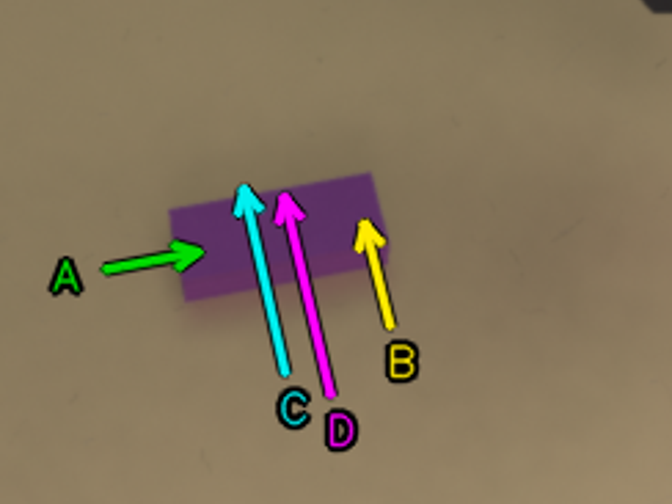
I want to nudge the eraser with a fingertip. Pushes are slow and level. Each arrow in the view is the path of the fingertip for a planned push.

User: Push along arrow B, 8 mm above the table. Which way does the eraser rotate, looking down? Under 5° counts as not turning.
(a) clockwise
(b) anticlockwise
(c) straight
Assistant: b
